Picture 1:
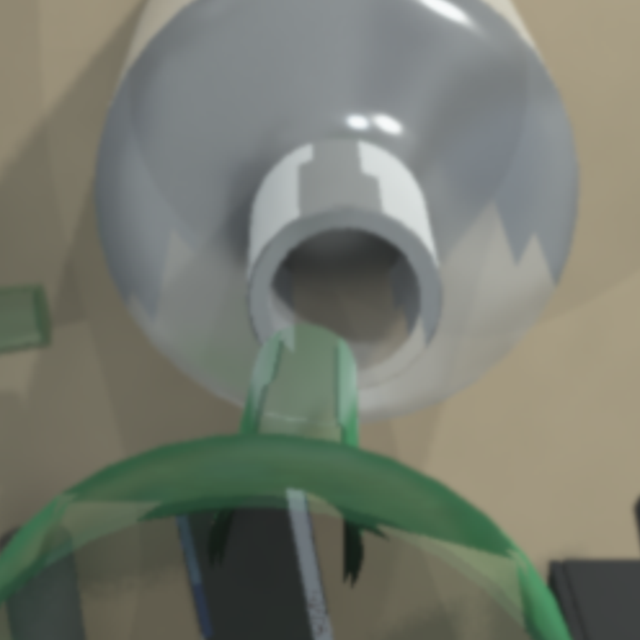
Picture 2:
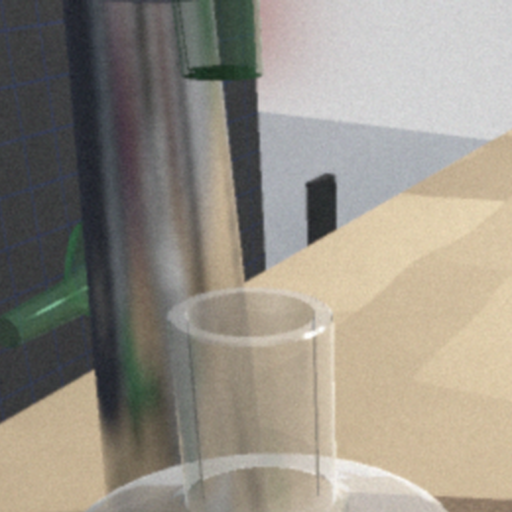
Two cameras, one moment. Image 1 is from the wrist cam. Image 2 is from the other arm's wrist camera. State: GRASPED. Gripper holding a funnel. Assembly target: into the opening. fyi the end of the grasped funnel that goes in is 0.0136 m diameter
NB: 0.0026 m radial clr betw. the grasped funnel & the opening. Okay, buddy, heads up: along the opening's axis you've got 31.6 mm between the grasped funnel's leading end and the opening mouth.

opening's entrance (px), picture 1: [344, 301]
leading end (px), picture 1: [305, 371]
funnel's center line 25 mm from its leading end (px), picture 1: [295, 467]
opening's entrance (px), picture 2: [250, 313]
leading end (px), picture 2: [222, 75]
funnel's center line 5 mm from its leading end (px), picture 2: [219, 35]
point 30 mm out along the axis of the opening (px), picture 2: [238, 96]
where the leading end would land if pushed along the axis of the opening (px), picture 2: [237, 300]
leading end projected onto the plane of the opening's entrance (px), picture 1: [303, 275]
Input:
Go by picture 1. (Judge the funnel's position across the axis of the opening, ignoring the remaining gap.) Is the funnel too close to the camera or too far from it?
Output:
Too close
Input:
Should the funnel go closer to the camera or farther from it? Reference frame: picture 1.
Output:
Farther
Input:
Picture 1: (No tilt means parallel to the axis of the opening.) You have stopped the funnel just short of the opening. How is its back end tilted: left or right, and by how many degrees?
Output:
Left, 2.7°
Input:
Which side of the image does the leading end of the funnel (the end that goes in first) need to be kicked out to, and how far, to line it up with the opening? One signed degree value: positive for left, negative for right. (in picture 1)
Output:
2.7°
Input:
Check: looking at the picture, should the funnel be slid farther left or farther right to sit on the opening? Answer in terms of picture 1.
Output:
Farther right
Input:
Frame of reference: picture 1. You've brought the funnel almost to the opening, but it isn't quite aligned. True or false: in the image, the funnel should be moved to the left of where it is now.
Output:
False
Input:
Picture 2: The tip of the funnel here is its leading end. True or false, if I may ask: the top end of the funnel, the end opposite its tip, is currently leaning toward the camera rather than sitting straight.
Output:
False
